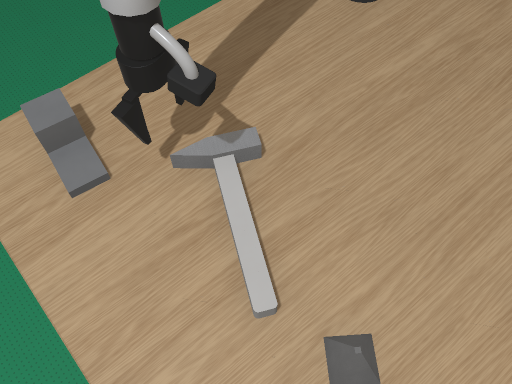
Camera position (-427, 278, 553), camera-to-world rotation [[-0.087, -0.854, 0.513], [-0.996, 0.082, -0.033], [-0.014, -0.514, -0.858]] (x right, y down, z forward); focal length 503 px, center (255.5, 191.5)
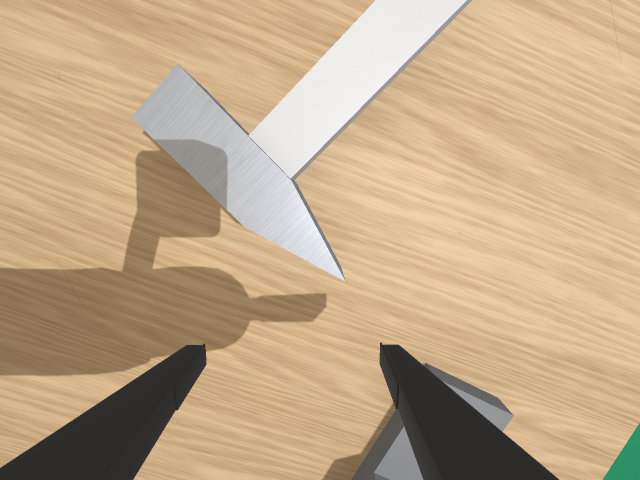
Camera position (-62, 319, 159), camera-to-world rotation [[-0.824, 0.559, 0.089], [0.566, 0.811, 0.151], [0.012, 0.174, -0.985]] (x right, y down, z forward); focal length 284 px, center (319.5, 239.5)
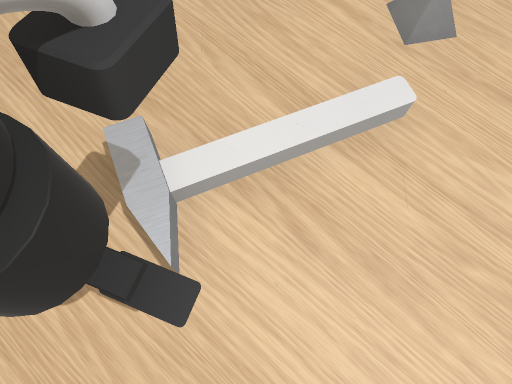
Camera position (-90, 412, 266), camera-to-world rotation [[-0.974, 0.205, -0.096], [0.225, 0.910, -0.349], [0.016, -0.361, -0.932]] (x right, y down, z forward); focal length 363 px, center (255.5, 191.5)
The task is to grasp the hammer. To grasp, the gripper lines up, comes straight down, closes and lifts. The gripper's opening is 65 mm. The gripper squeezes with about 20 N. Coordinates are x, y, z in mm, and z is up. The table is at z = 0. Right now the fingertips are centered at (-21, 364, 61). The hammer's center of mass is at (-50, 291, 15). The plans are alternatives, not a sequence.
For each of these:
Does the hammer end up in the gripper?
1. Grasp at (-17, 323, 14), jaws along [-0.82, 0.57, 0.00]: No.
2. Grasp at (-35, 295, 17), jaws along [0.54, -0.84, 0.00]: No.
